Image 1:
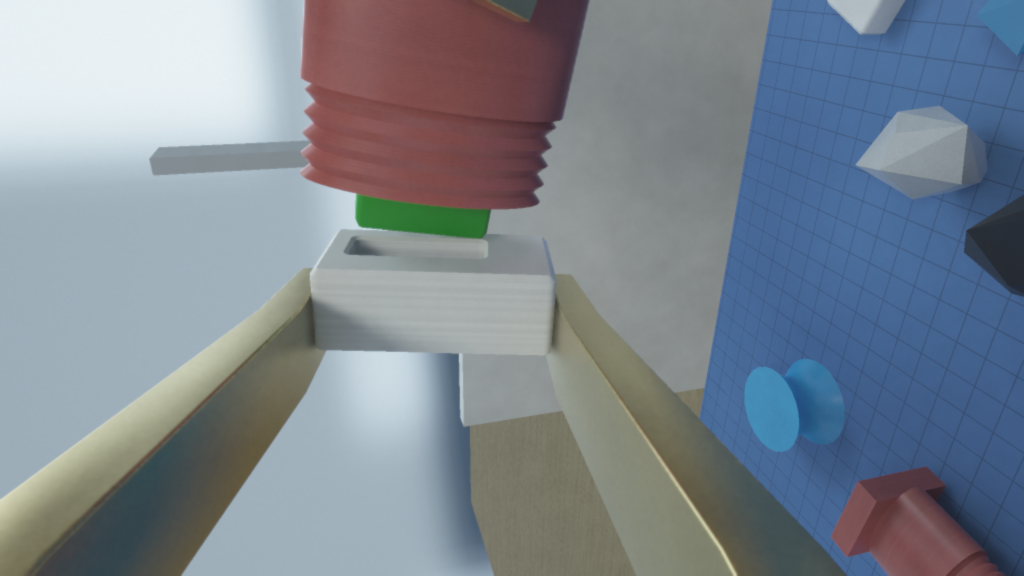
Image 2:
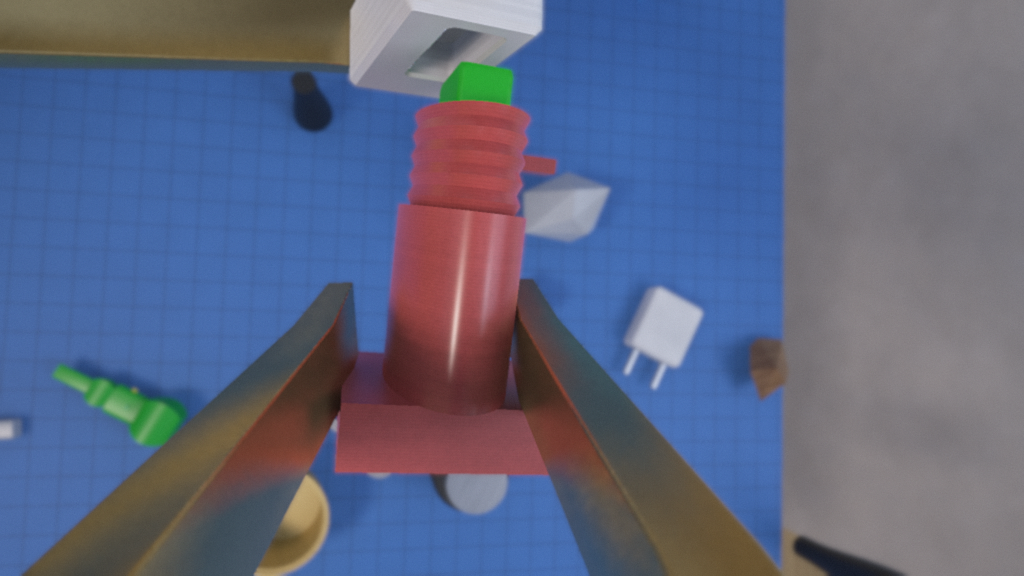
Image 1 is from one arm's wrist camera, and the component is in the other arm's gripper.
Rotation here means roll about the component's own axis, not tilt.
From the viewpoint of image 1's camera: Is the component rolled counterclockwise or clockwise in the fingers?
Clockwise
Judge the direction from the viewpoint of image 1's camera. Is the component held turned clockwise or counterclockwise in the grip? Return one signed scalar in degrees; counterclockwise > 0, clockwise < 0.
-9.6
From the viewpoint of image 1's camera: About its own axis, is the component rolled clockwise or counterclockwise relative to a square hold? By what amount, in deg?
9.6° clockwise
